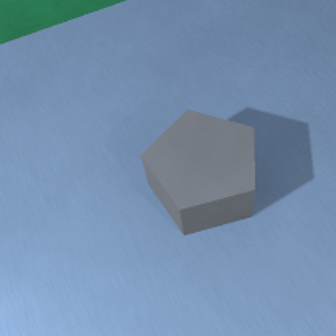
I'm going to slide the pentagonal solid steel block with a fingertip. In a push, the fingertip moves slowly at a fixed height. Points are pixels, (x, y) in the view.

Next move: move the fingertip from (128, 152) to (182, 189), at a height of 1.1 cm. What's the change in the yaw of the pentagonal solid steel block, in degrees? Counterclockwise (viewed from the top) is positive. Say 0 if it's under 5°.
30

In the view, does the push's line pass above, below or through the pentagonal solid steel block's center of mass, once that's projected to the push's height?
Below it

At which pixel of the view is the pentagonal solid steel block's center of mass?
(204, 171)

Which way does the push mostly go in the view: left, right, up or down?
right
